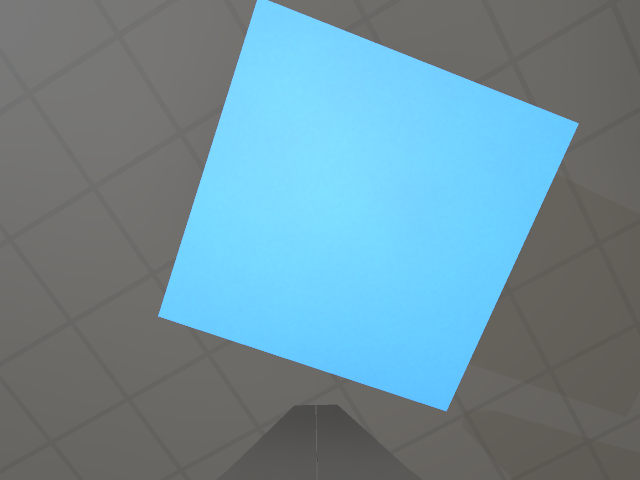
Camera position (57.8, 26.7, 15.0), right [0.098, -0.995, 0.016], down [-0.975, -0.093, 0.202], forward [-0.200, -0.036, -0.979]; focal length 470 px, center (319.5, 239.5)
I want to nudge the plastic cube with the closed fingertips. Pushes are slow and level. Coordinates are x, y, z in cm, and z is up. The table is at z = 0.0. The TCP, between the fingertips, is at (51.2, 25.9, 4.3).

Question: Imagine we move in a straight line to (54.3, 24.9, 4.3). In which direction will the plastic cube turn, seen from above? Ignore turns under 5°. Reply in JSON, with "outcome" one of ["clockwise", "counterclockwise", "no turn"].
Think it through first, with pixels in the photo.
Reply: The push goes from (316, 413) to (374, 300).
In the photo, it goes mostly up.
The center of mass is at (348, 202). Projected to the push's height, it's at (352, 209).
The push's line passes right of the center of mass.
Pushing up, right of the center of mass, turns it counterclockwise.
Answer: {"outcome": "counterclockwise"}
